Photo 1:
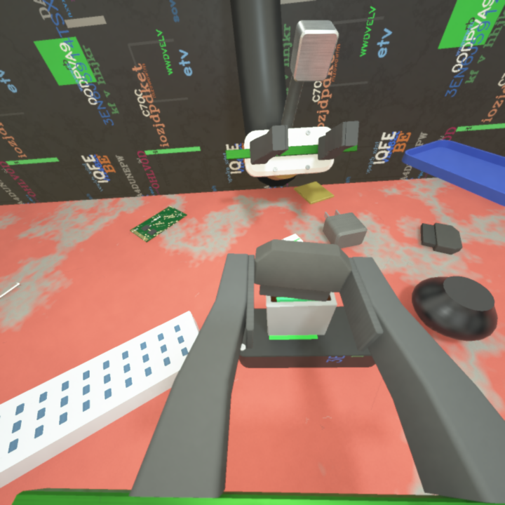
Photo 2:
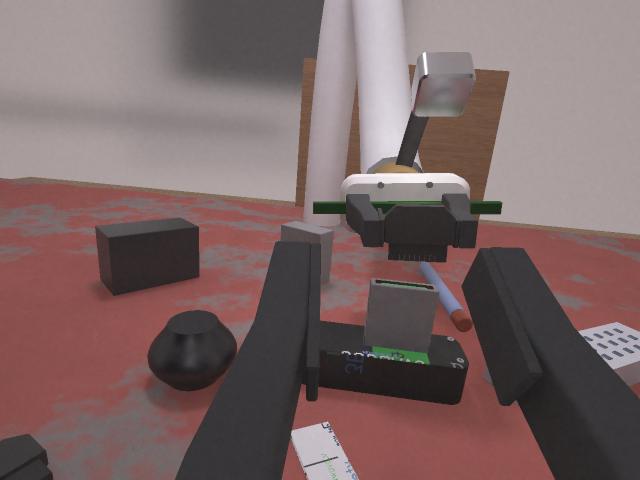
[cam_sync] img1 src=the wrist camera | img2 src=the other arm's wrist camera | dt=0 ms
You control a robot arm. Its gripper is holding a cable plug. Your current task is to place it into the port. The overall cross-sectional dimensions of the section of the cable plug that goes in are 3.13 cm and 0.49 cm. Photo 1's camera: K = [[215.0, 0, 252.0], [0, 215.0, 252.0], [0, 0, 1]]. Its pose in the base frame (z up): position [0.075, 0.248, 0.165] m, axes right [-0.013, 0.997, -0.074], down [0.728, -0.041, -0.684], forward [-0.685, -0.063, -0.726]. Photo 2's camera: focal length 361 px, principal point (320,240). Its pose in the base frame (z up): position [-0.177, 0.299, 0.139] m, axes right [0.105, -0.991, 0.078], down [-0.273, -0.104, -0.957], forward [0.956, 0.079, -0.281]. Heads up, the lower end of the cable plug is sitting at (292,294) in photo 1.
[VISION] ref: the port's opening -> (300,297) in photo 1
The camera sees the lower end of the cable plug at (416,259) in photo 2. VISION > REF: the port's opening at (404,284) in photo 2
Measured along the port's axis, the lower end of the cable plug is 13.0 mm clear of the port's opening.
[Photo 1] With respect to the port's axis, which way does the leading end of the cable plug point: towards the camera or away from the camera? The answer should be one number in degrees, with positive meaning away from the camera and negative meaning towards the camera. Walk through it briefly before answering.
Leading end at (292,294)
30 mm back along its center line: (304,249)
If it were straight, that would be at (297,250)
The difference has a component of 2.6 px away from the camera
At about 1.92 px/mm, that's 2.6 / 1.92 = 1.4 mm
Its tail end leans asin(1.4 / 30) = 3° that way, so its leading end points towards the camera
Answer: -3
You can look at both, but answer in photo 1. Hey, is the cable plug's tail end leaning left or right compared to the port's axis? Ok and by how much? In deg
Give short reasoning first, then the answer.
Leading end at (292,294)
30 mm back along its center line: (304,249)
If it were straight, that would be at (297,250)
The difference has a component of 7.4 px right
At about 2.74 px/mm, that's 7.4 / 2.74 = 2.7 mm
Its tail end leans asin(2.7 / 30) = 5° that way, so its leading end points left
Answer: 5° right
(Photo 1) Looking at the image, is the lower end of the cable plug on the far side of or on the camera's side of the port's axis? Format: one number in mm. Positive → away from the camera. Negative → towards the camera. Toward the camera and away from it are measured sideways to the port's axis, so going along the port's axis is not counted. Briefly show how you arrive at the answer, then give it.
Photo 1: leading end at (292,294), port at (300,297)
Photo 2: leading end at (416,259), port at (404,284)
Let g be the gap along the axis, d the offset away from photo 1's camera, and s the offset to the right in photo 1
s ≈ -4.1 mm
In photo 1 it looks 0.5 mm out along the axis: 0.53 g + 0.85 d + 0.03 s = 0.5
In photo 2 it looks 14.7 mm out along the axis: 0.93 g - 0.37 d + 0.03 s = 14.7
Solving: g = 13.0 mm, d = -7.4 mm
Answer: -7.4
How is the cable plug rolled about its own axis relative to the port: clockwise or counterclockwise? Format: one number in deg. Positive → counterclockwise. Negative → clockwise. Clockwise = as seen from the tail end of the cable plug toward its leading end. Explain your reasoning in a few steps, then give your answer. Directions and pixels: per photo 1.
Across its leading end, its midline runs from (259,290) to (325,297)
Matched to the port, that would run from (259,293) to (325,295)
So it's rolled about 5° clockwise
Answer: -5
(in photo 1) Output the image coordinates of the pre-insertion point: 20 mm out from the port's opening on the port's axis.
(304,274)
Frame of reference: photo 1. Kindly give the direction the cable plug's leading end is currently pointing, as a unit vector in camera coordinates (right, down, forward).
[-0.02, 0.70, 0.71]
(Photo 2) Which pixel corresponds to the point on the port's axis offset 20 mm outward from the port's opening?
(409,250)
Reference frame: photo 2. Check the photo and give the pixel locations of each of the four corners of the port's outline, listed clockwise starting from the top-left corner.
(375,279), (432,285), (434,289), (375,283)
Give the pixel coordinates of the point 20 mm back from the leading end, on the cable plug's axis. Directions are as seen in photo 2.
(418,225)
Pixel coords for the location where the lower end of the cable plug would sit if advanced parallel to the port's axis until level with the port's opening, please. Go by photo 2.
(413,281)
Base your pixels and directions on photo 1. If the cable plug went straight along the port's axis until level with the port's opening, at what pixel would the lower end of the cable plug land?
(290,307)
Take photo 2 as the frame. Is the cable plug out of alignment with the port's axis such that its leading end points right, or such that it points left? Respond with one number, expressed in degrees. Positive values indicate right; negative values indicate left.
5
